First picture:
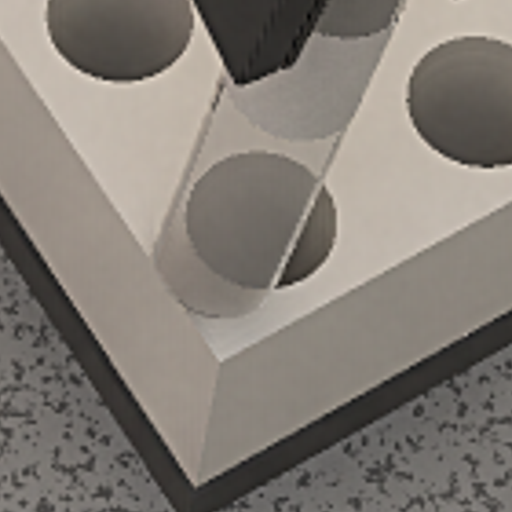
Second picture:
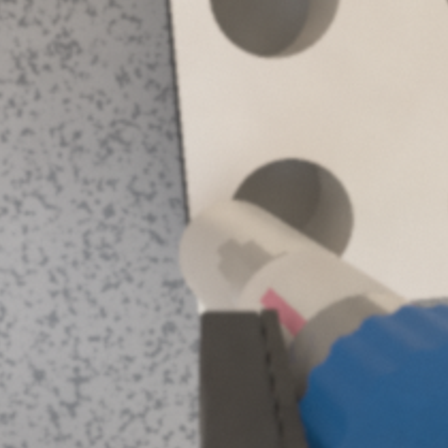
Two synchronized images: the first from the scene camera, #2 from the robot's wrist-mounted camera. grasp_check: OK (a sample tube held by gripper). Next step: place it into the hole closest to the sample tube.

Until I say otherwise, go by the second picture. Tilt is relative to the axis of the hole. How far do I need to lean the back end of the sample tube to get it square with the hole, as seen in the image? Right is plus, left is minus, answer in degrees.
-8°

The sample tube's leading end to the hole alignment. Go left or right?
Right

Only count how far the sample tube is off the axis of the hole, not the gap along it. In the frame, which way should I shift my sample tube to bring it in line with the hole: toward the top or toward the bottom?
top

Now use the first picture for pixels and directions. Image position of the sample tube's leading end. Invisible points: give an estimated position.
(214, 264)

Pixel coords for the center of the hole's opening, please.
(261, 219)

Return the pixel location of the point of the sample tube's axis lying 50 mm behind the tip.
(289, 89)

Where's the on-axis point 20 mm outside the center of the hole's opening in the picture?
(273, 159)

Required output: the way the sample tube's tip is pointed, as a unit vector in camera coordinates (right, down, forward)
[-0.18, 0.58, 0.80]

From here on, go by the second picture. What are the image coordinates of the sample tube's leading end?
(230, 253)

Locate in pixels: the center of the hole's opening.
(290, 221)

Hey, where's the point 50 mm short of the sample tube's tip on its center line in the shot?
(300, 318)

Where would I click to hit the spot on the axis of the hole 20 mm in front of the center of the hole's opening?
(302, 239)

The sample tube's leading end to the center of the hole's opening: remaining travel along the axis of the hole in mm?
3.9 mm

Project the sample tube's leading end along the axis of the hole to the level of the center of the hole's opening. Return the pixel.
(229, 249)

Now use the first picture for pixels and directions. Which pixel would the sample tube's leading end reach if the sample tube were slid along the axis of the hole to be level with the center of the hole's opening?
(212, 275)
